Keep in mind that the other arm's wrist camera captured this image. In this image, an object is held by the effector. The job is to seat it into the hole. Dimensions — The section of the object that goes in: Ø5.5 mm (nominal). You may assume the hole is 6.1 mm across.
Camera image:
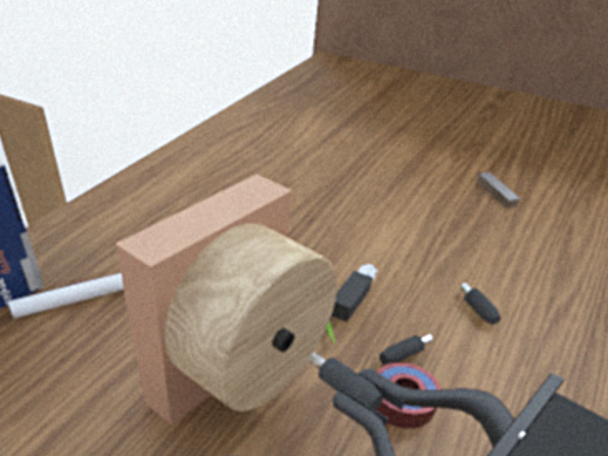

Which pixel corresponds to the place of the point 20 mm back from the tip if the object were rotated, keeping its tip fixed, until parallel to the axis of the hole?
(345, 378)
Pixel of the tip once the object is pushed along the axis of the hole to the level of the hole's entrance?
(287, 341)
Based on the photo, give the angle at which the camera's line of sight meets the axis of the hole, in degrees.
65
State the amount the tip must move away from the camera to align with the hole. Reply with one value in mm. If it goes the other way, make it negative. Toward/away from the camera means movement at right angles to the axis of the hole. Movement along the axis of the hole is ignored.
+1.3
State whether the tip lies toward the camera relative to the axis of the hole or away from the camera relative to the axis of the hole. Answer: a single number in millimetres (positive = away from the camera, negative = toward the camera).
-1.3
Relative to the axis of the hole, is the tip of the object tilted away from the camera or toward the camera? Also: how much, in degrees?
11 degrees away
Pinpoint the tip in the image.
(311, 356)
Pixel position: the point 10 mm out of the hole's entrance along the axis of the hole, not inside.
(303, 352)
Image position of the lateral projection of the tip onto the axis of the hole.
(311, 358)
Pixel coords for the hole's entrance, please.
(287, 342)
